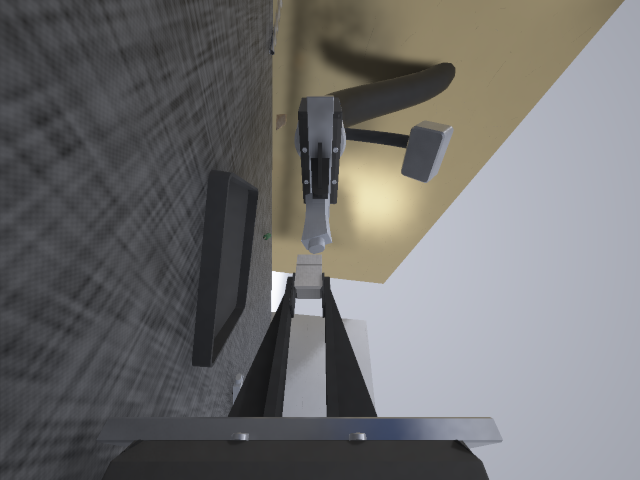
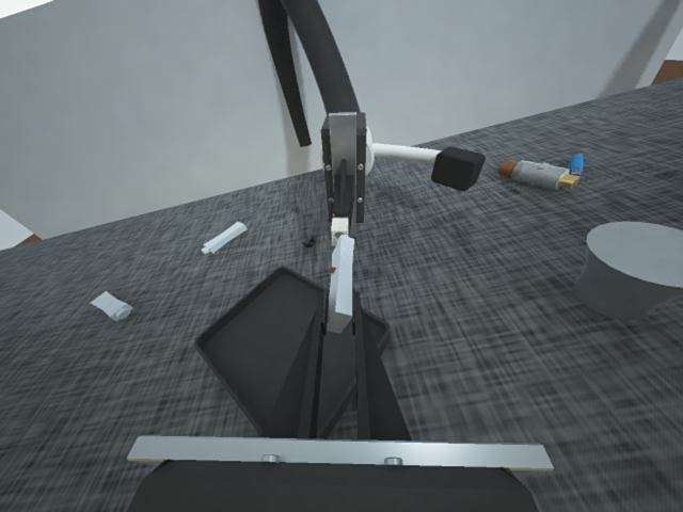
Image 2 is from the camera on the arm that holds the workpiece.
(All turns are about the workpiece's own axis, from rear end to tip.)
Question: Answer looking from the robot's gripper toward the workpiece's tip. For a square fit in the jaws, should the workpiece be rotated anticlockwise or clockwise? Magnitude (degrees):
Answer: Anticlockwise, 22°

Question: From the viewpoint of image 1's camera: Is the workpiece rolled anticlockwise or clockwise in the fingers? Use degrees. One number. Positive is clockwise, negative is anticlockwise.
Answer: -22

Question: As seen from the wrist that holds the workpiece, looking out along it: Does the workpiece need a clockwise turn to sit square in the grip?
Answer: No

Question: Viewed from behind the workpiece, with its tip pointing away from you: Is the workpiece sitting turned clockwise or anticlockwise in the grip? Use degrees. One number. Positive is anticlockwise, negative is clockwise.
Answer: -22
